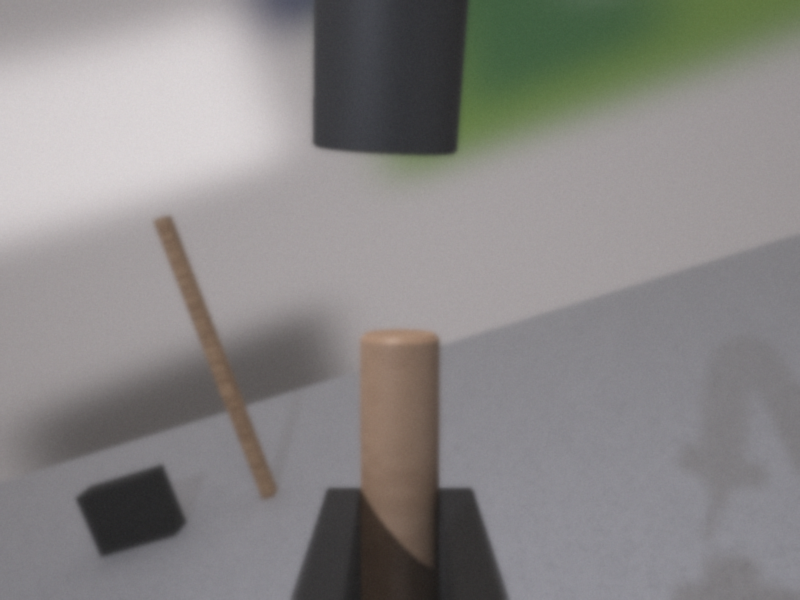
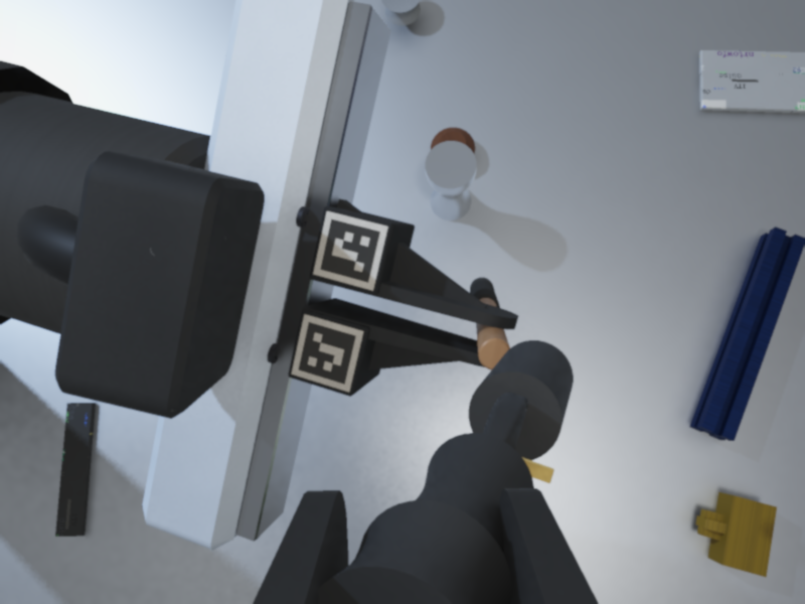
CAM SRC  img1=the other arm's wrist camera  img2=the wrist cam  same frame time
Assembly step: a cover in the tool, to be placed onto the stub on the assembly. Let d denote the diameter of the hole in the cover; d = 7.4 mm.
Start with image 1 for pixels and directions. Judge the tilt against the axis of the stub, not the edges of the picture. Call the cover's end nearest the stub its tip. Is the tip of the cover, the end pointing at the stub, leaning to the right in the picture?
No
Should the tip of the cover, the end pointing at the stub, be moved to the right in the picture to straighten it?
Yes
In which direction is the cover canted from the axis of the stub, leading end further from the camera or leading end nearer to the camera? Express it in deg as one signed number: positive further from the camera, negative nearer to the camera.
13
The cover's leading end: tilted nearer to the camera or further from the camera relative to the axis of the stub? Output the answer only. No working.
Further
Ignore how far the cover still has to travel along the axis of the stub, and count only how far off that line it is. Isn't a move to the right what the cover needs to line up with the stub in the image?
Yes
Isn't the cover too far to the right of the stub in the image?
No
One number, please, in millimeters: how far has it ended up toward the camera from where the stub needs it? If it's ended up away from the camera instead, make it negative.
-6 mm
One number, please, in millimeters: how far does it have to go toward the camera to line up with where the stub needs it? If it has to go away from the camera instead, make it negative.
+6 mm
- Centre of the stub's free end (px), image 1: (399, 333)
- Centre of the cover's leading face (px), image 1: (385, 149)
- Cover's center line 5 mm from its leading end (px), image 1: (387, 93)
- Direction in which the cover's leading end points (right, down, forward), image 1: [-0.05, 0.96, 0.29]
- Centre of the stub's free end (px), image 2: (495, 355)
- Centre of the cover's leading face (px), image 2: (535, 376)
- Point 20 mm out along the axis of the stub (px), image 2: (500, 379)
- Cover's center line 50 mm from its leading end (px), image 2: (477, 488)
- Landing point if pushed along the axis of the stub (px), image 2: (526, 356)
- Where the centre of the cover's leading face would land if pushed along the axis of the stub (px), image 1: (385, 324)
